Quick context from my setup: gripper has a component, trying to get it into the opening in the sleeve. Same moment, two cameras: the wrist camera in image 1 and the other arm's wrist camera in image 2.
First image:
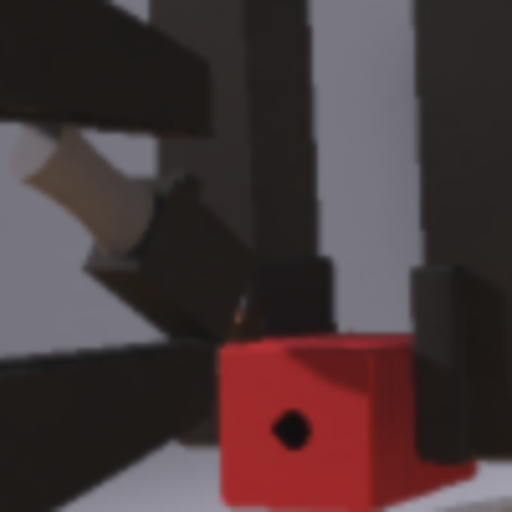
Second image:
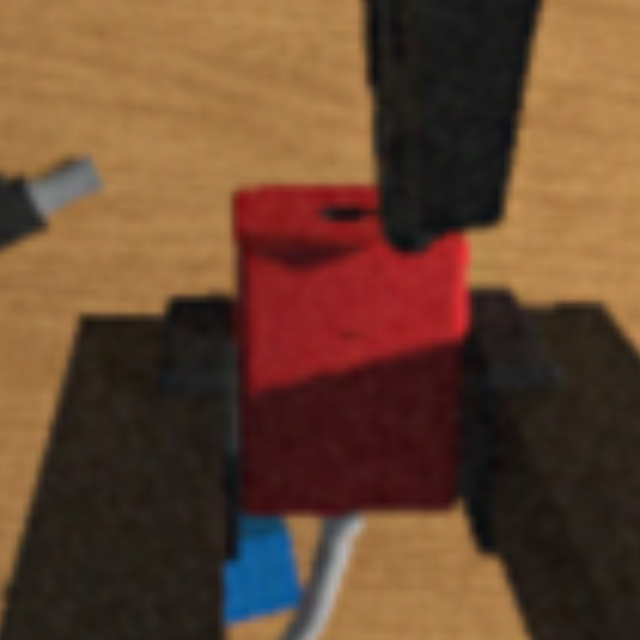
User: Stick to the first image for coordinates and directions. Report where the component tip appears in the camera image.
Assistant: (249, 328)

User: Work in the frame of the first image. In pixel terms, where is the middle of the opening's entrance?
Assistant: (293, 430)

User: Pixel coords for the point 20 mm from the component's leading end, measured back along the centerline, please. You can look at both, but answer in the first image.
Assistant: (137, 229)

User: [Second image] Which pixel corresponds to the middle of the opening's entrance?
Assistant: (344, 213)

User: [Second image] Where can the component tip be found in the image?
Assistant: (409, 236)

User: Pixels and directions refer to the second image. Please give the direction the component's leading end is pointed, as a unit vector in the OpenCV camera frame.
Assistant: [0.01, 0.54, 0.84]

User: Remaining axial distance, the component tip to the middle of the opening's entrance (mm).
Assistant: 1.5 mm

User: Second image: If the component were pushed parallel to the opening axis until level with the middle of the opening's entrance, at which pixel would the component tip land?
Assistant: (409, 254)

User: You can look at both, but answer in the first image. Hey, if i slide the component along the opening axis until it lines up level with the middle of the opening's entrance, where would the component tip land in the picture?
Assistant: (258, 327)

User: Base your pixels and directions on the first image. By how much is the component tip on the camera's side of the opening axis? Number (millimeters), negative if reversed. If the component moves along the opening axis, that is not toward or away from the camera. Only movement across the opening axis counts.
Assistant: -2.5

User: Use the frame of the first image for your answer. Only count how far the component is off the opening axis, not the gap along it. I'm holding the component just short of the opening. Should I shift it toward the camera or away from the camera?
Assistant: I should shift it toward the camera.

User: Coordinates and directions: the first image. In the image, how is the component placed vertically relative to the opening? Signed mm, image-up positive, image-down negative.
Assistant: +11.4 mm

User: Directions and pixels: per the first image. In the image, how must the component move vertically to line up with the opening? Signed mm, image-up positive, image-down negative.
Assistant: -11.4 mm

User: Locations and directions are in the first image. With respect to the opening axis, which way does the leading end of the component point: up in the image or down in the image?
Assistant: Down

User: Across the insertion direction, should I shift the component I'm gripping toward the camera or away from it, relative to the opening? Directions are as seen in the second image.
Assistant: I should shift it away from the camera.

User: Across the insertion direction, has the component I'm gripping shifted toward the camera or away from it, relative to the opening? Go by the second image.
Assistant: It has shifted toward the camera.
